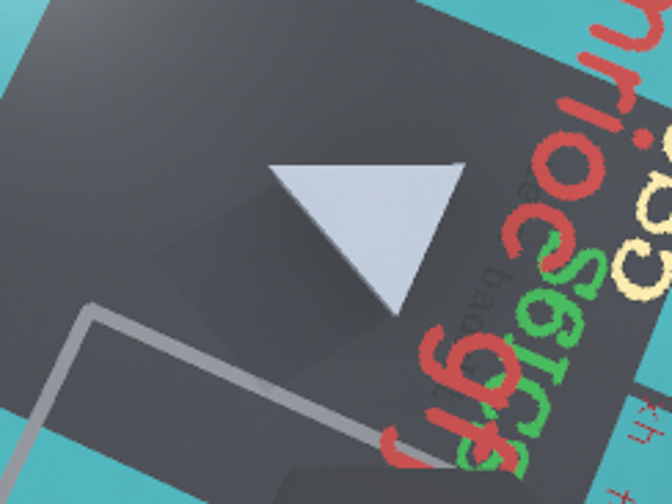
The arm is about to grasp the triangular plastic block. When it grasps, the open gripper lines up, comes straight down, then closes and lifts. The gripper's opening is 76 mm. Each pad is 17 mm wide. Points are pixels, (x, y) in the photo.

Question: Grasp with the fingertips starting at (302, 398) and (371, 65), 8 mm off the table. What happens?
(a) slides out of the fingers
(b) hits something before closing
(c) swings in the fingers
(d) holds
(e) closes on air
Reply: d
